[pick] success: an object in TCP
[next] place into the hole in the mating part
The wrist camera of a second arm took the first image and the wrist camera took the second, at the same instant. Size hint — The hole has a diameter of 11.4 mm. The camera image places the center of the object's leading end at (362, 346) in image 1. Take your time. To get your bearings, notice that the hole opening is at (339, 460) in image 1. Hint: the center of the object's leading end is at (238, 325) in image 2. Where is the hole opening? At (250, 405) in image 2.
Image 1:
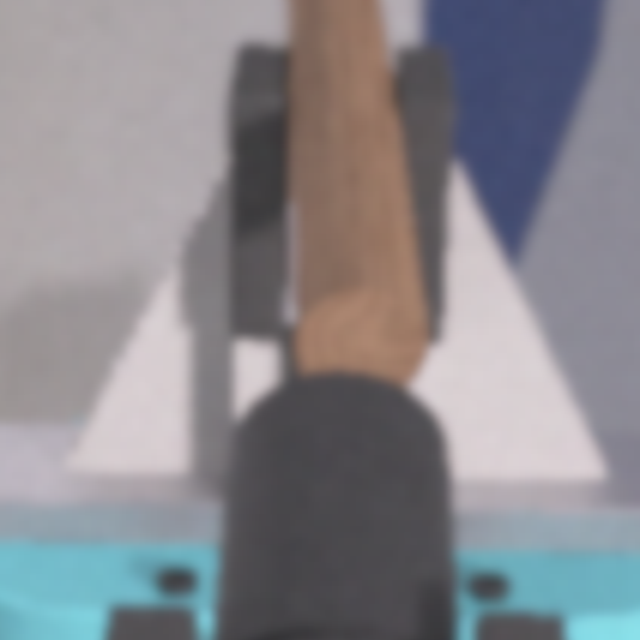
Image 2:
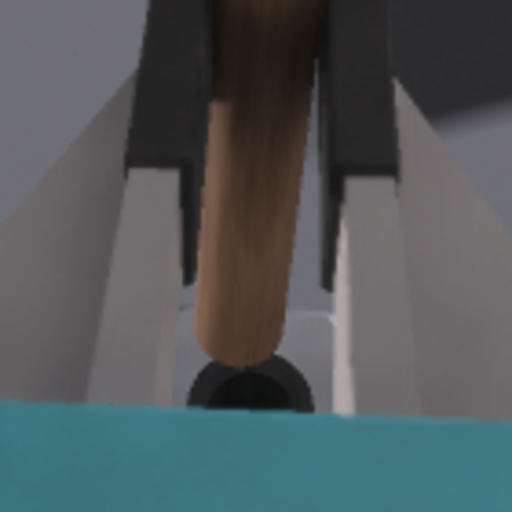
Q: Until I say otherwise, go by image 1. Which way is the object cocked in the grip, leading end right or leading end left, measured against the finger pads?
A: right
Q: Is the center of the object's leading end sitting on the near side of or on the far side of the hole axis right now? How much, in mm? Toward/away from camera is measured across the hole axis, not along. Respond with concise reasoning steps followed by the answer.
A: Leading end at (362, 346), hole at (339, 460)
Gap along the axis ≈ 17.3 mm
Pushed straight in, it lands at (362, 472)
Its miss has a component of 12.2 px to the far side
Scale that way ≈ 10.45 px/mm
Offset = 12.2 / 10.45 = 1.2 mm
Final answer: far side, 1.2 mm
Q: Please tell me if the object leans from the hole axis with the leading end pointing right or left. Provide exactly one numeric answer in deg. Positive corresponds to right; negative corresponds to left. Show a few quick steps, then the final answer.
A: Leading end at (362, 346)
50 mm back along its center line: (341, 91)
If it were straight, that would be at (362, 84)
The difference has a component of 21.6 px left
At about 9.54 px/mm, that's 21.6 / 9.54 = 2.3 mm
Its rear end leans asin(2.3 / 50) = 3° that way, so its leading end points right
Final answer: 3
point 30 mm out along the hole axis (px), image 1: (342, 256)
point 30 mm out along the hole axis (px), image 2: (255, 246)
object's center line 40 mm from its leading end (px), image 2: (261, 82)
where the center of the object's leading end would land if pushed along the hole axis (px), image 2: (236, 413)
